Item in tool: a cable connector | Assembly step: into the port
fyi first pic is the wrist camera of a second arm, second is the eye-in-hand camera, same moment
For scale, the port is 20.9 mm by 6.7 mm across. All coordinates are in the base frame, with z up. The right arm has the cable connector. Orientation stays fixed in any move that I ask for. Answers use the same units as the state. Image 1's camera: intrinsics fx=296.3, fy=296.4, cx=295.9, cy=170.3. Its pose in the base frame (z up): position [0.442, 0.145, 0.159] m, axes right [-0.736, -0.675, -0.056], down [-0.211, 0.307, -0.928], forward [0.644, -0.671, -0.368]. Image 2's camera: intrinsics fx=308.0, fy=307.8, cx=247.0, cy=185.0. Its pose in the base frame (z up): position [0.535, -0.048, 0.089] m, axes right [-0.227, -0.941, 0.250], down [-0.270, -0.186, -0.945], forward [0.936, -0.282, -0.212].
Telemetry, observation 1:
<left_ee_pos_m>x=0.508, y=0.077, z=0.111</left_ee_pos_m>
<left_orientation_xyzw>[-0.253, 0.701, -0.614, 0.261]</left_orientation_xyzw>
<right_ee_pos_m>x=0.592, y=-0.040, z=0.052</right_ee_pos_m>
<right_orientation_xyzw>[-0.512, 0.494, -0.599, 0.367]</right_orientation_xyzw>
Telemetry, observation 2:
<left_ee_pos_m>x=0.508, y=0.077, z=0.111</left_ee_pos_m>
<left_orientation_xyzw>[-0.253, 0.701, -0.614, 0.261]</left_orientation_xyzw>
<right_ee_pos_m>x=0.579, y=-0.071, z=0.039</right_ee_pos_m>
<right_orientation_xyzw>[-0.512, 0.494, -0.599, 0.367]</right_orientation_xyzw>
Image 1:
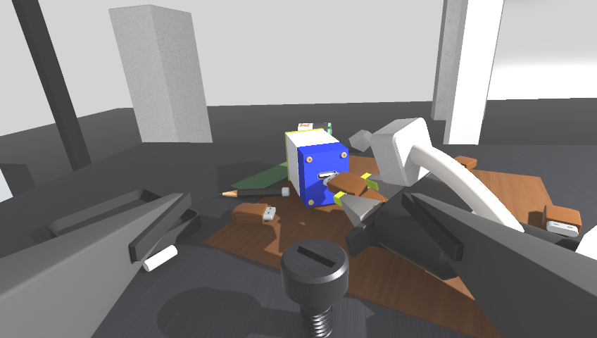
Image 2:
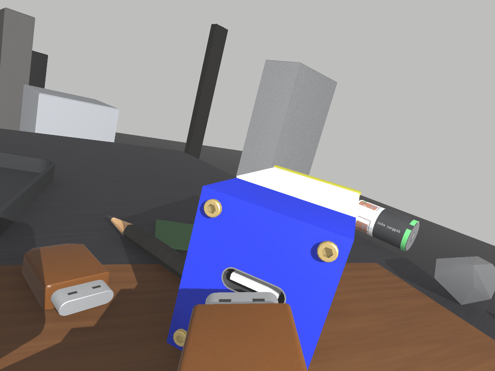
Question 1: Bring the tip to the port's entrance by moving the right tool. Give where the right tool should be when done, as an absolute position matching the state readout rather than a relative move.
x=0.587, y=-0.076, z=0.039

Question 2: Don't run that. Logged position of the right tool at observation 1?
x=0.592, y=-0.040, z=0.052

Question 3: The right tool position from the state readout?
x=0.579, y=-0.071, z=0.039
